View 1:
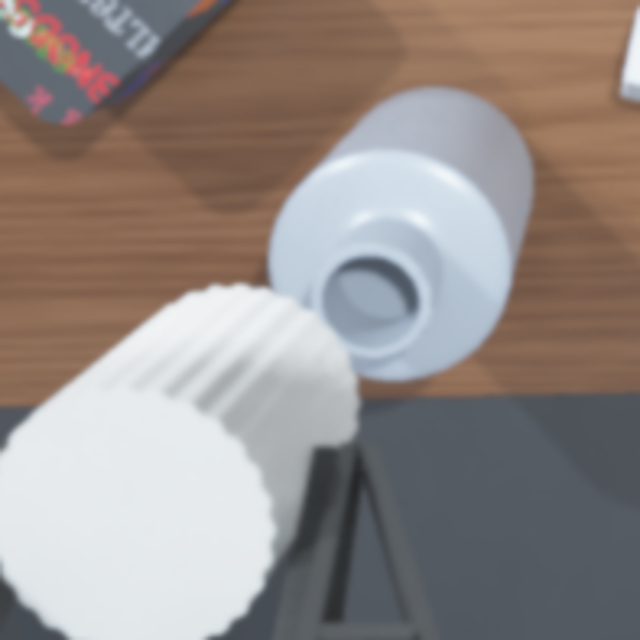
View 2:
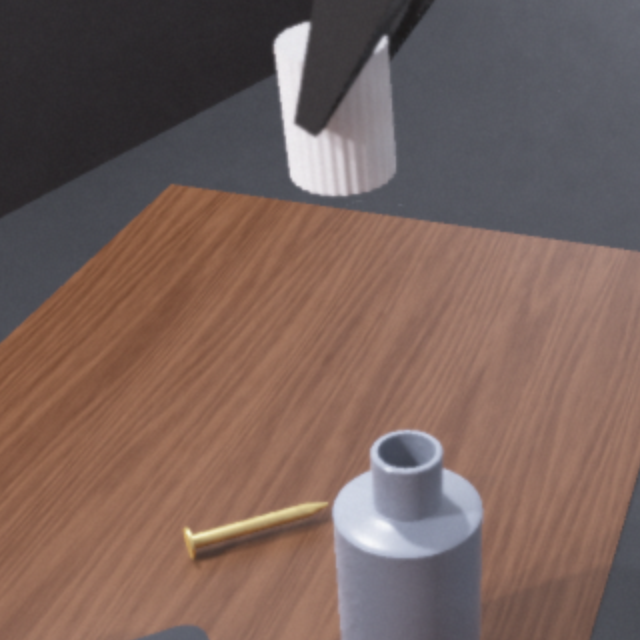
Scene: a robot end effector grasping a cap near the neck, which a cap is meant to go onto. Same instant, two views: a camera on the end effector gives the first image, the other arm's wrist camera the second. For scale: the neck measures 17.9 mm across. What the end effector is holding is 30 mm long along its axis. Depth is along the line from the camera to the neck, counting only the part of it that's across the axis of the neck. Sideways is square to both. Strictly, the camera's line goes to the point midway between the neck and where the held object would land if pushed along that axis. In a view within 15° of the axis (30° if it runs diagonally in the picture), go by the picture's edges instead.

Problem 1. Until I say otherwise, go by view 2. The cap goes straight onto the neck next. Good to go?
No. Tilt the cap's back end 2.3 degrees to the right and 2.5 degrees away from the viewer, pivoting on its leading end. Move the cap 12.2 mm to the right and 4.8 mm toward the viewer. Then slide it straight on.
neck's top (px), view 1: (371,302)
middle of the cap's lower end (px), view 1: (243,398)
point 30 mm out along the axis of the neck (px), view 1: (332,371)
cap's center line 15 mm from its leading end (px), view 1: (192,455)
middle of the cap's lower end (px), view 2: (343,170)
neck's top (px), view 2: (406,450)
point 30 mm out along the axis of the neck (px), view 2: (404,348)
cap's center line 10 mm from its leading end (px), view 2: (339,128)
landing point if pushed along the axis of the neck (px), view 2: (357,441)
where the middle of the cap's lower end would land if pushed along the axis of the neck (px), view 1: (368,216)
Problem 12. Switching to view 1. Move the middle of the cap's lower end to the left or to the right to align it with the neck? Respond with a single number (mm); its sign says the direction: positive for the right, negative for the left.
6.9
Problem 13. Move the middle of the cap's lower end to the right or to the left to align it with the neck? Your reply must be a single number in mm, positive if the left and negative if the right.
-6.9
